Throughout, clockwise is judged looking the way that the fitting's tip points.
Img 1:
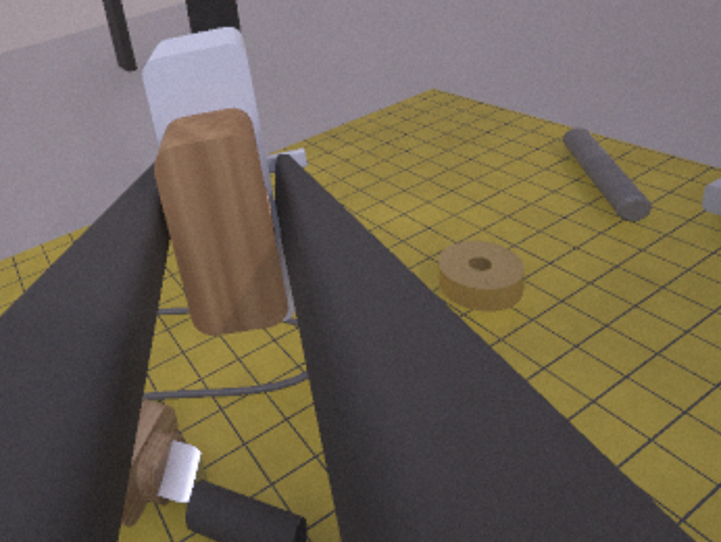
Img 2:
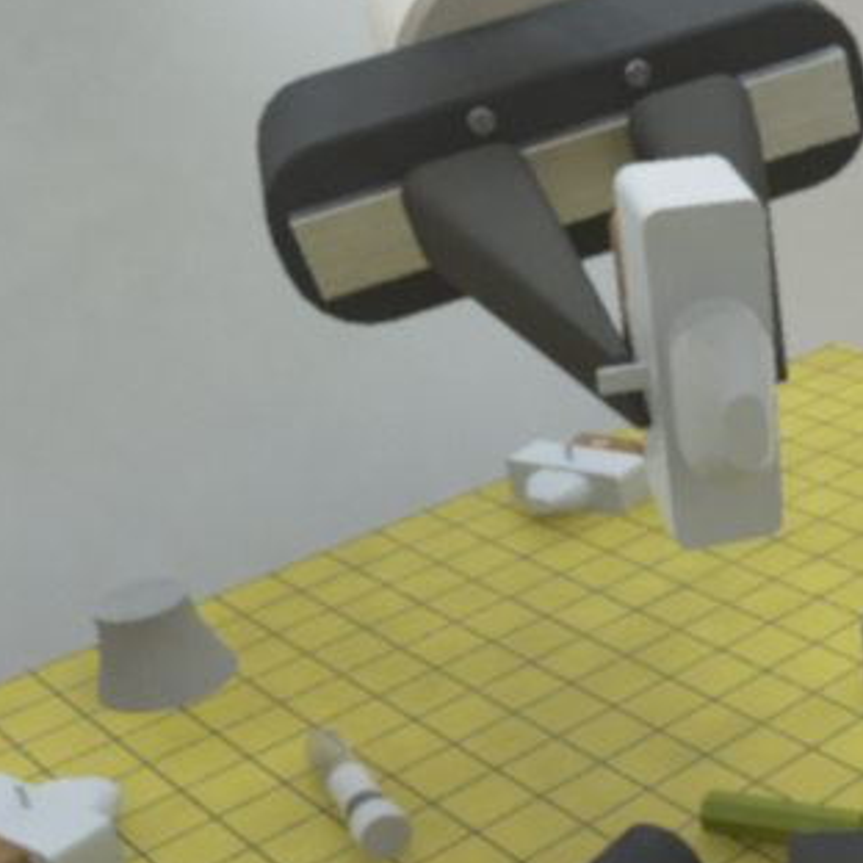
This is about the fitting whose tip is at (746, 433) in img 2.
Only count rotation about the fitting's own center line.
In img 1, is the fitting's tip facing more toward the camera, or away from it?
away
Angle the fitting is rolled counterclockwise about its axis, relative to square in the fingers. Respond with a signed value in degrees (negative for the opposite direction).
11
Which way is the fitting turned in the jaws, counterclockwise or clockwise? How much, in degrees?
counterclockwise, 11°
